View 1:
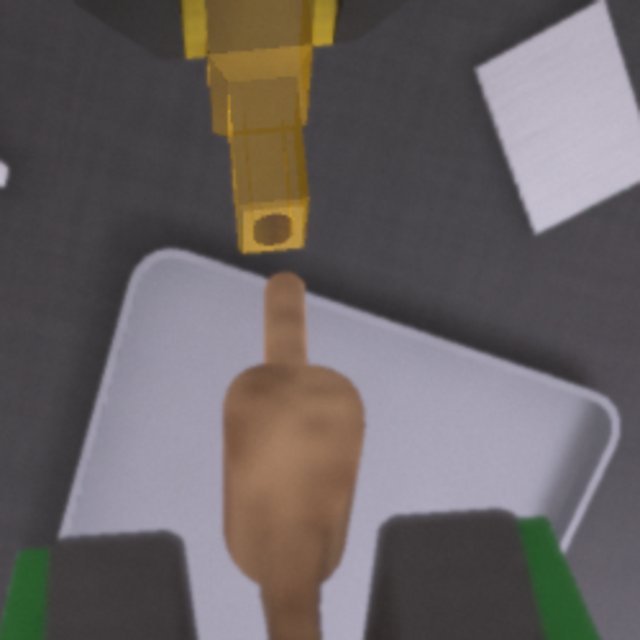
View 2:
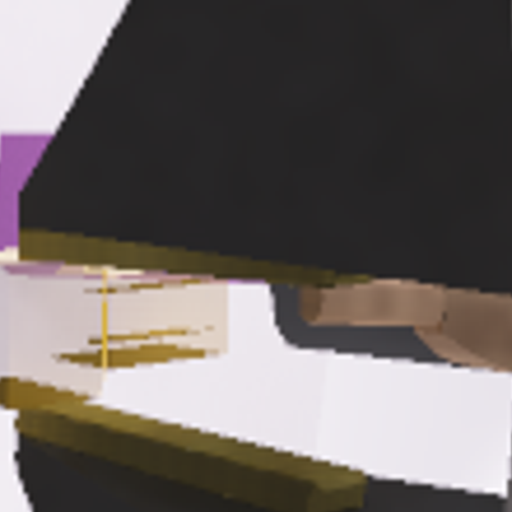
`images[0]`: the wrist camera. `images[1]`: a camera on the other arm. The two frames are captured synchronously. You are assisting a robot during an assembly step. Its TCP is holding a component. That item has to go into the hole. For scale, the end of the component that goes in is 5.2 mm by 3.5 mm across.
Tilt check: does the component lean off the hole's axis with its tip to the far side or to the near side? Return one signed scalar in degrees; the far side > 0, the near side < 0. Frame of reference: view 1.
25
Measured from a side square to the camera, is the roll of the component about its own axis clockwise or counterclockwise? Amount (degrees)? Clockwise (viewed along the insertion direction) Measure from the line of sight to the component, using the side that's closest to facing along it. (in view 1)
Clockwise, 4°
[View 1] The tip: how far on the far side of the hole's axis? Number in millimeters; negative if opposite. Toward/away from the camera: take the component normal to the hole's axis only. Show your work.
View 1: tip at [283, 296], hole at [272, 230]
View 2: tip at [310, 299], hole at [197, 305]
Let g be the gap along the axis, d the offset away from view 1's camera, and s the offset to the right in view 1
s ≈ 0.4 mm
In view 1 it looks 5.4 mm out along the axis: 0.87 g + 0.49 d = 5.4
In view 2 it looks 9.4 mm out along the axis: 0.74 g - 0.66 d + 0.14 s = 9.4
Solving: g = 8.7 mm, d = -4.4 mm
Answer: -4.4
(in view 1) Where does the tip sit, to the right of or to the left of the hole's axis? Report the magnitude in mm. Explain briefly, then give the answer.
Tip at [283, 296], hole at [272, 230]
Gap along the axis ≈ 8.7 mm
Pushed straight in, it lands at [275, 203]
Its miss has a component of 4.7 px right
Scale that way ≈ 11.19 px/mm
Offset = 4.7 / 11.19 = 0.4 mm
Answer: Right, 0.4 mm
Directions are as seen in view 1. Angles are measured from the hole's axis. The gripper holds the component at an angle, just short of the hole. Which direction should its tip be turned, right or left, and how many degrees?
Left, 2 degrees
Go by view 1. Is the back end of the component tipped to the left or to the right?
left
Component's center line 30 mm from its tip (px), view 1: [292, 578]
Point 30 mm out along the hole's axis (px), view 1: [302, 547]
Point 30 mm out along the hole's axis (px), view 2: [425, 276]
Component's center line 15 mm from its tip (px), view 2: [467, 304]
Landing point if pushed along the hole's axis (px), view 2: [235, 308]
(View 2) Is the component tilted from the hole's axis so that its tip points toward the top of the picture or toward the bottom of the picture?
Up
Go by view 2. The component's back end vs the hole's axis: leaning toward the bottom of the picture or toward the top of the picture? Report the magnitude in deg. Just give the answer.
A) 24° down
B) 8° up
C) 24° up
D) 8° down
D
